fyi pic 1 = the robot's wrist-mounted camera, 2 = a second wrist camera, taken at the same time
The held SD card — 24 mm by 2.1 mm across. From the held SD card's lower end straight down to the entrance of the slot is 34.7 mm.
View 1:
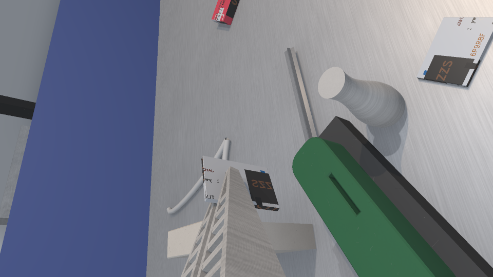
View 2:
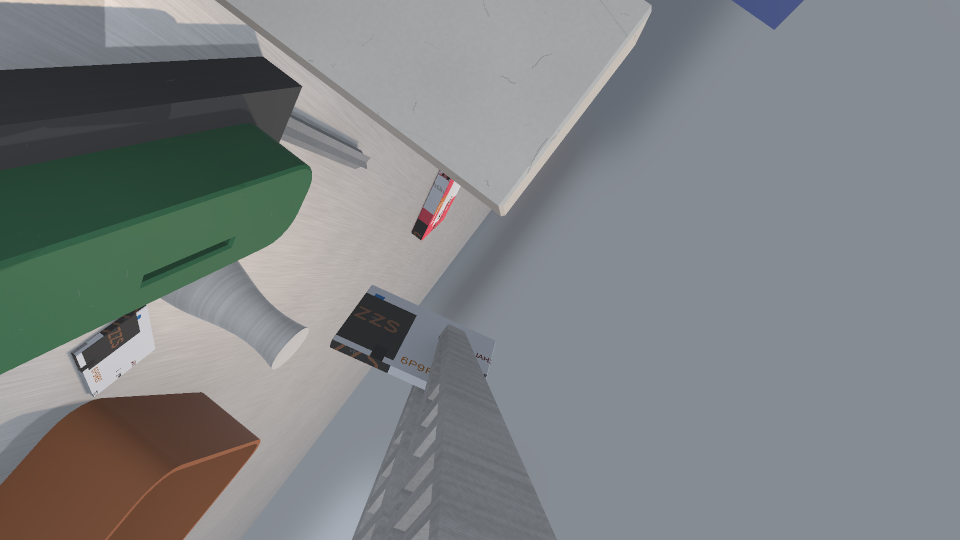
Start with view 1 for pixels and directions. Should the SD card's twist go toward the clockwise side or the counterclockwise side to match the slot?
counterclockwise
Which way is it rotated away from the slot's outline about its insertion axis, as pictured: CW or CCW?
CW
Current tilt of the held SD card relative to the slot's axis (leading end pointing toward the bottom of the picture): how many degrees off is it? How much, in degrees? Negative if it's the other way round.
+1.4
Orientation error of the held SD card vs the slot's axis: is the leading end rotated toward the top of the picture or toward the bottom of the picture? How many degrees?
1.4° down
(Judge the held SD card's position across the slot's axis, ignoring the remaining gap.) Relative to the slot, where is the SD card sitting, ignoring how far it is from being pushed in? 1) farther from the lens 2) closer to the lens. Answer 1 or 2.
1
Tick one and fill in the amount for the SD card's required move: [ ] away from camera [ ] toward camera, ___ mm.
Toward camera, 12 mm
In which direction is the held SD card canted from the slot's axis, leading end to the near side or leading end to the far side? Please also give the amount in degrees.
14.0° to the near side
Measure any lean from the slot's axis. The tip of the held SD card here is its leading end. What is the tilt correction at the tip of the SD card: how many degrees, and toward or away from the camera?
14.0° away from the camera
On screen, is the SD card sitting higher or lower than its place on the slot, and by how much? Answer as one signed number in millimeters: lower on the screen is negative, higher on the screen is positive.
-2 mm
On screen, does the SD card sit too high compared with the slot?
No
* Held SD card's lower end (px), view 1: (272,188)
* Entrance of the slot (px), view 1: (342,192)
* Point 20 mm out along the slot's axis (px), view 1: (315,189)
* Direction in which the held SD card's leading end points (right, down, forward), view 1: [0.91, 0.20, 0.37]
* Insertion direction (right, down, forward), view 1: [0.79, 0.19, 0.58]
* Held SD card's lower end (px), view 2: (352,313)
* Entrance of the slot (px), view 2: (191,260)
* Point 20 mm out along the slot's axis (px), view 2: (262,316)
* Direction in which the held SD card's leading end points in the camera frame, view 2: [-0.91, -0.42, -0.03]
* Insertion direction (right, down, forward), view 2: [-0.79, -0.61, 0.07]
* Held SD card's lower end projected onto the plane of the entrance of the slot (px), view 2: (229,216)
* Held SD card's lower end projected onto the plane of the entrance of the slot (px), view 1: (322,194)
